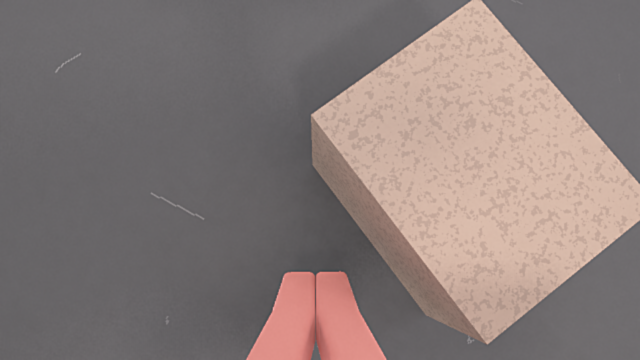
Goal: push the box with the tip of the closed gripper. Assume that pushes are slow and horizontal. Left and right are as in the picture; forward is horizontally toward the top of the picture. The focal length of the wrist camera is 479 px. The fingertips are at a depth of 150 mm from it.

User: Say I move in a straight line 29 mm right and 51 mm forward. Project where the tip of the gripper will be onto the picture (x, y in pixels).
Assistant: (402, 132)

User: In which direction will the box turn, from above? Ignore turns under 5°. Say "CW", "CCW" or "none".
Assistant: CW

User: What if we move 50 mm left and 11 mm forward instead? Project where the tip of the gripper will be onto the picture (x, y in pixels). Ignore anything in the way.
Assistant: (157, 253)
